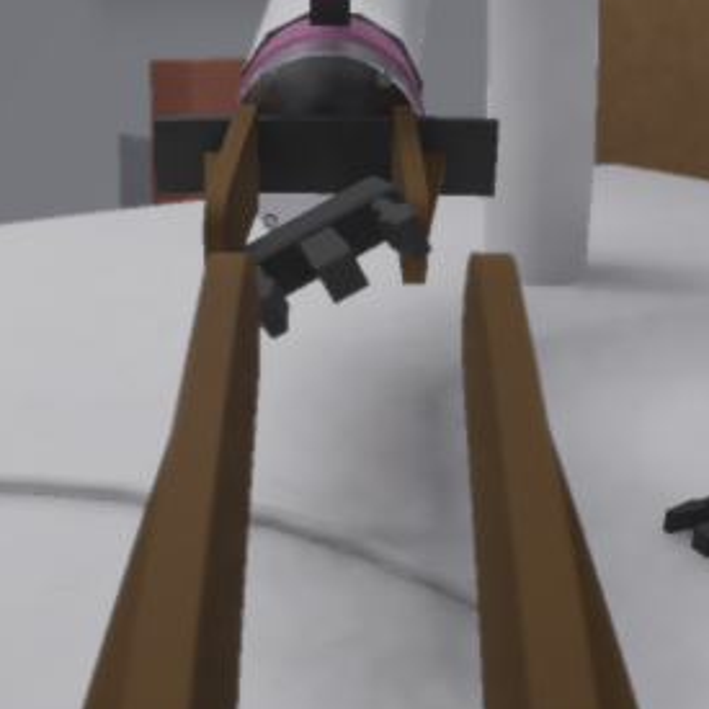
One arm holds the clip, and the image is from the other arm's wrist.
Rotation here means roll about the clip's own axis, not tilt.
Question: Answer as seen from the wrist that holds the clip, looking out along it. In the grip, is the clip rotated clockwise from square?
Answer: Yes
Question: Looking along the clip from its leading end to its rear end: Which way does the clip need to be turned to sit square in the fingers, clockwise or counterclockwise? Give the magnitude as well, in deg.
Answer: 28.4° clockwise
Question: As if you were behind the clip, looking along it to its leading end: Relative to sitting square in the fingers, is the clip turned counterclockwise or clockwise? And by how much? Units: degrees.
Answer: 28.4° clockwise
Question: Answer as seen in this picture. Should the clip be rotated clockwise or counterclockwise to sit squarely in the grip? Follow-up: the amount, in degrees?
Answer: 28.4° clockwise
